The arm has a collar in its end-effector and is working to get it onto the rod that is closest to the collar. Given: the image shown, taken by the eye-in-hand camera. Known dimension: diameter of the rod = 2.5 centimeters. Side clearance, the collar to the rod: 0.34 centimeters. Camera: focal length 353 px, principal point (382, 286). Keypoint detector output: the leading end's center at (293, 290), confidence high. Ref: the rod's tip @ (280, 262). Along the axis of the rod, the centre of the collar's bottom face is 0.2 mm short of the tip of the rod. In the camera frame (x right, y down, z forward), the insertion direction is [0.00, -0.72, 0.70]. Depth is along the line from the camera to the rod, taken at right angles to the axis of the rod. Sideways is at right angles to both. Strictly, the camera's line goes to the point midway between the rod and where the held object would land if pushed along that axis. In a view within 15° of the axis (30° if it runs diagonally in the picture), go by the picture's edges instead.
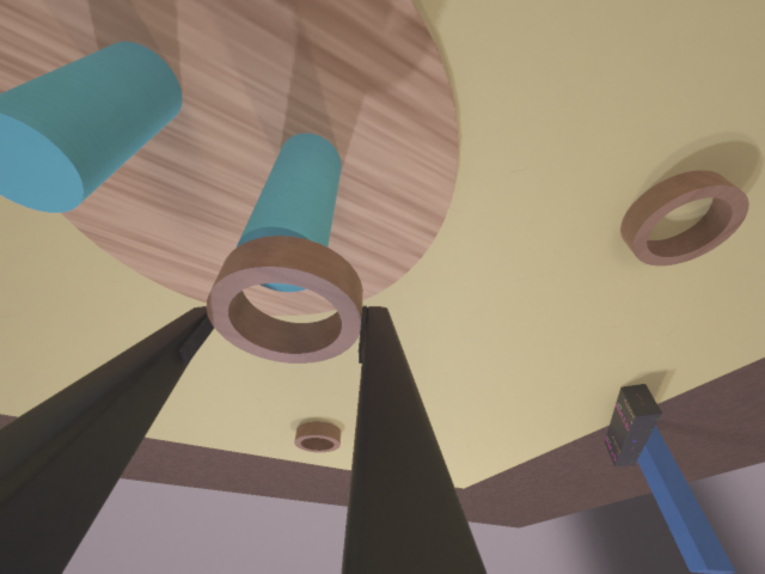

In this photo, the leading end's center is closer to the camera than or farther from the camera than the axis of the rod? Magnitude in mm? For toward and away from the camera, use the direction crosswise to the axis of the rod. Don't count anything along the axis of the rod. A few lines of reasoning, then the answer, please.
Leading end at (293, 290), rod at (280, 262)
Gap along the axis ≈ 0.2 mm
Pushed straight on, it lands at (294, 290)
Its miss has a component of 23.7 px farther from the camera
Scale that way ≈ 2.32 px/mm
Offset = 23.7 / 2.32 = 10.2 mm
Answer: 10.2 mm farther
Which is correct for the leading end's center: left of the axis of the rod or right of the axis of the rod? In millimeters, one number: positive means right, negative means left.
5.8
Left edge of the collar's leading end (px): (221, 272)
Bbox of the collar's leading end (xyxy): [221, 235, 362, 332]
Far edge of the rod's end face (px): (274, 290)
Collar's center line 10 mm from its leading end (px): (287, 315)
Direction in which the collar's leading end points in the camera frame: [0.00, -0.71, 0.70]
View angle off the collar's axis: 48 degrees
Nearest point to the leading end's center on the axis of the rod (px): (280, 262)
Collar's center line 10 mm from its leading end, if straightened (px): (287, 315)
